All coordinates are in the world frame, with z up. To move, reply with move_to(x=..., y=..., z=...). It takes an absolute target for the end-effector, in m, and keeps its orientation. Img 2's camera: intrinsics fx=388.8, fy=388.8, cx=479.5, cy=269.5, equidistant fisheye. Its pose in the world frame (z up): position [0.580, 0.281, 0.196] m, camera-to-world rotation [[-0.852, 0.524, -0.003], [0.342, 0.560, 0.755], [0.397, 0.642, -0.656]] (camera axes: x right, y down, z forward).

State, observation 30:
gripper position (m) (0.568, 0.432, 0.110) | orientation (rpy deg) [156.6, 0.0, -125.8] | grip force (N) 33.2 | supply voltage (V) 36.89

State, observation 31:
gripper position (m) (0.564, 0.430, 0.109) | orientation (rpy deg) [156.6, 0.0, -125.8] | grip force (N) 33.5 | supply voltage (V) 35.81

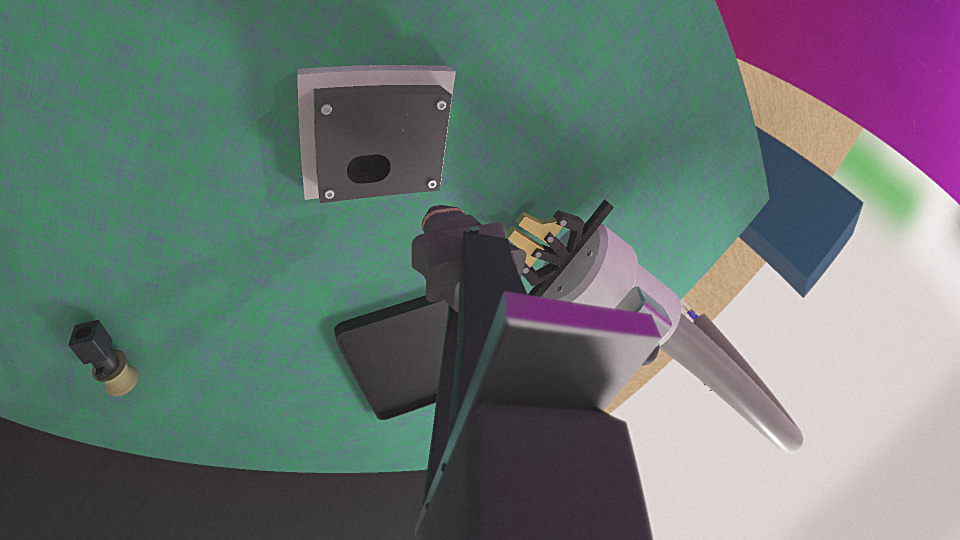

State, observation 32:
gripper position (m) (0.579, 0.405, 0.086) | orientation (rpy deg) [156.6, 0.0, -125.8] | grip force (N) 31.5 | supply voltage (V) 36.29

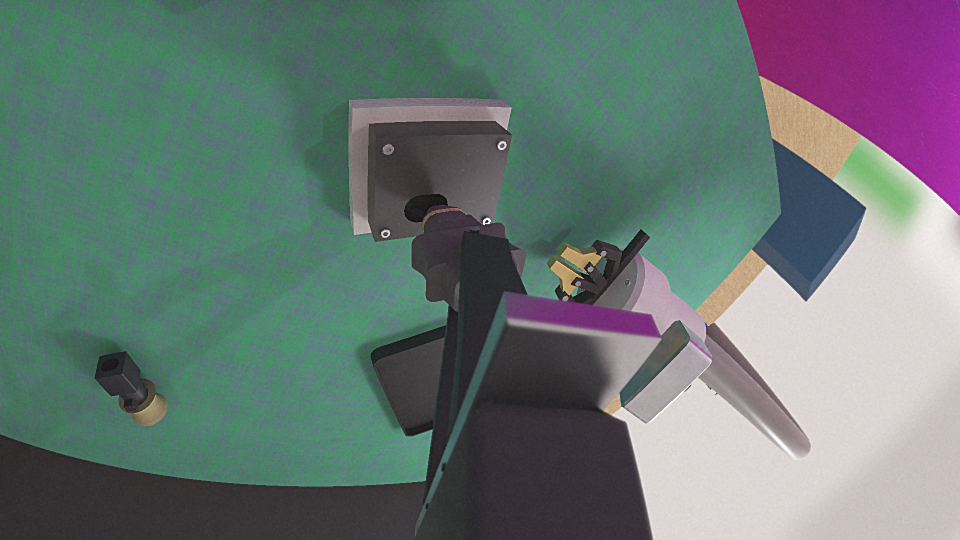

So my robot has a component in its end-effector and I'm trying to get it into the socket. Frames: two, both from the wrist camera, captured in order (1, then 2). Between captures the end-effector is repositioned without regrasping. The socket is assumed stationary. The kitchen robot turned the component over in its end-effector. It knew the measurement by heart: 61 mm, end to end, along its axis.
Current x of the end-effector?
0.579 m

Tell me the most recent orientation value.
[156.6, 0.0, -125.8]
